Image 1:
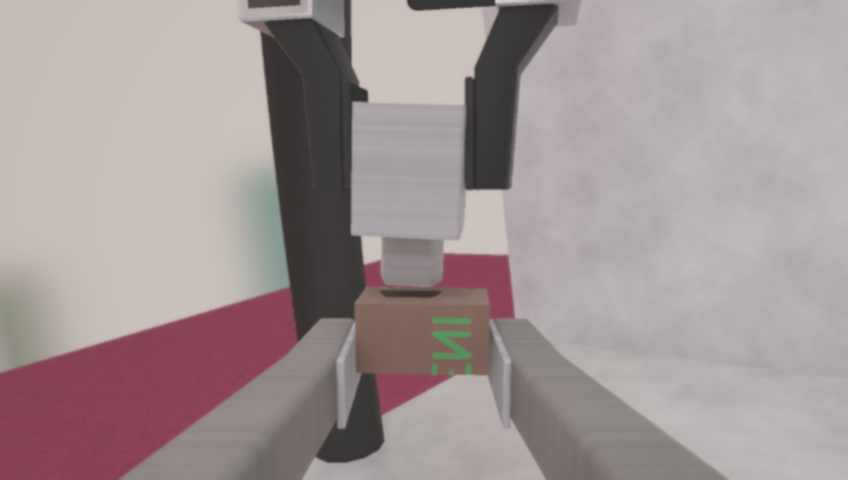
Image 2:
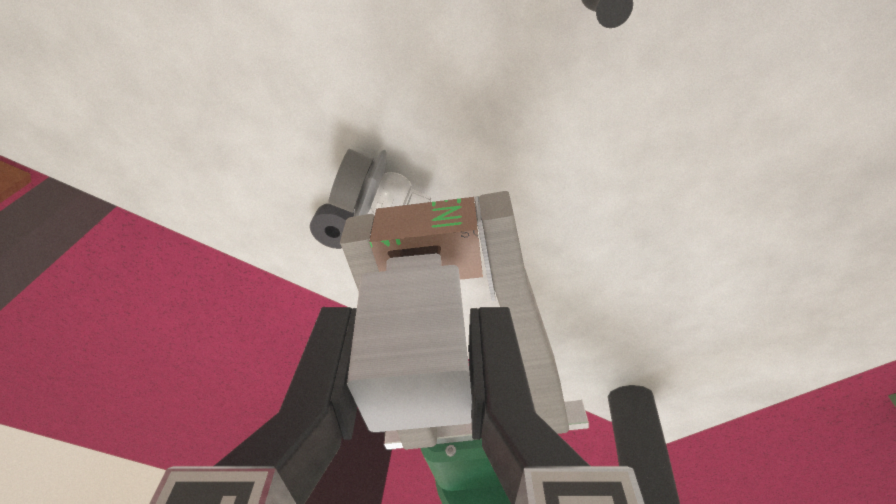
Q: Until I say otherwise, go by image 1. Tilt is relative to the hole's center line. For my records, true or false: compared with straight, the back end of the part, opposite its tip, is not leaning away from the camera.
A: True

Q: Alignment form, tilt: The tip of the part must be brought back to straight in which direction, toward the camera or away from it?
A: The tip must be brought back 3° toward the camera.

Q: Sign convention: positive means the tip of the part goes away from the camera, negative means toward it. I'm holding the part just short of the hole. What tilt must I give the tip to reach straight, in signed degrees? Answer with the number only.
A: -3

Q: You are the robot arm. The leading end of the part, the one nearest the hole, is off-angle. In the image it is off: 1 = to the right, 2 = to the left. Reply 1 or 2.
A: 2

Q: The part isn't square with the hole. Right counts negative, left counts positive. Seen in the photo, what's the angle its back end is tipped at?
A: -2°

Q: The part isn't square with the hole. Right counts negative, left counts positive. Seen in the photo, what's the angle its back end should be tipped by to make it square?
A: 2°
